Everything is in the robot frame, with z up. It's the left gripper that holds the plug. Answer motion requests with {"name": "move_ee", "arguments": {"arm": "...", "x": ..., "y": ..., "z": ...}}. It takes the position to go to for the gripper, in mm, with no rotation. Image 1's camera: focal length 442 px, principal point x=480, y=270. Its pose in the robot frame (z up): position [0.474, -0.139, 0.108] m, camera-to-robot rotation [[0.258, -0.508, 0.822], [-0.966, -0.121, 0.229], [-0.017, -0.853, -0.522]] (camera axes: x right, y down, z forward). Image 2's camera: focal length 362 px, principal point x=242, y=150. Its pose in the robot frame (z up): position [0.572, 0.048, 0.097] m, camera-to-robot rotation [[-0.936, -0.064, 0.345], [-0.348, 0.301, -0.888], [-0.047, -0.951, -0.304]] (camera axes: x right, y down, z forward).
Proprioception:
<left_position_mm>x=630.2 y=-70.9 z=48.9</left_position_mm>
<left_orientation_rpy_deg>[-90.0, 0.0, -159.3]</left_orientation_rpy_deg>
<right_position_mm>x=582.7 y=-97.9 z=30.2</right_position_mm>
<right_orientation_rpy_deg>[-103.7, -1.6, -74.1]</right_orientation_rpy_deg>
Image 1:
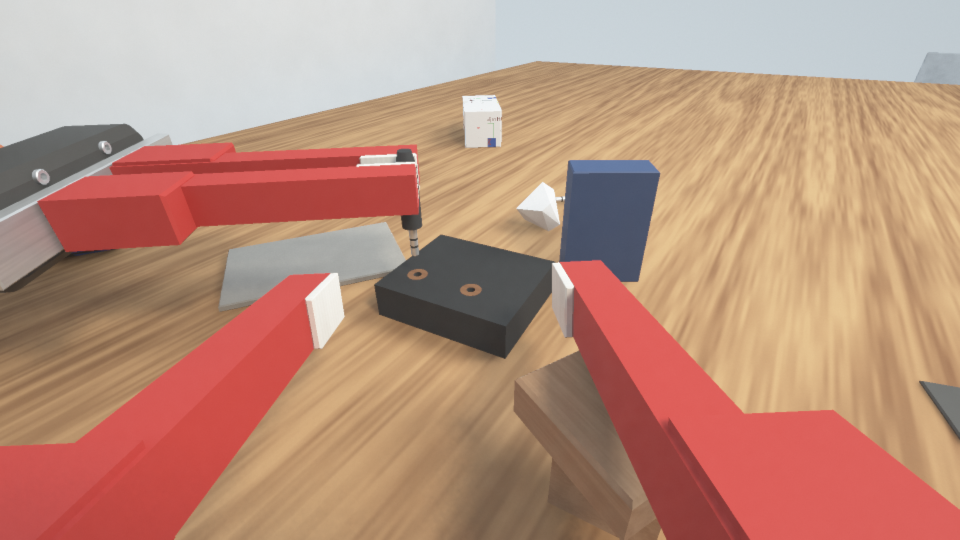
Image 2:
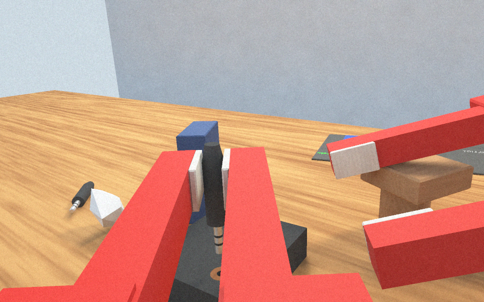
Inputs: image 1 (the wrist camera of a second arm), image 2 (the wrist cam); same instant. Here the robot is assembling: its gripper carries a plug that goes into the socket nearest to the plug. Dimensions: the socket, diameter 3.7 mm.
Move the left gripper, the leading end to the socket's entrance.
{"name": "move_ee", "arguments": {"arm": "left", "x": 630.3, "y": -71.0, "z": 38.8}}
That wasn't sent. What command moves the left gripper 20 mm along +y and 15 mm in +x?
{"name": "move_ee", "arguments": {"arm": "left", "x": 645.2, "y": -50.9, "z": 48.9}}
